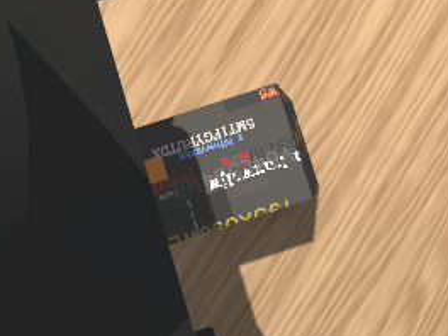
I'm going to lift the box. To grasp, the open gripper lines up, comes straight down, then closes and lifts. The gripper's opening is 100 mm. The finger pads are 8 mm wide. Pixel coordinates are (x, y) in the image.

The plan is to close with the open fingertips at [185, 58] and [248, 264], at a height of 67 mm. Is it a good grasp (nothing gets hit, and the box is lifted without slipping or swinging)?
Yes.
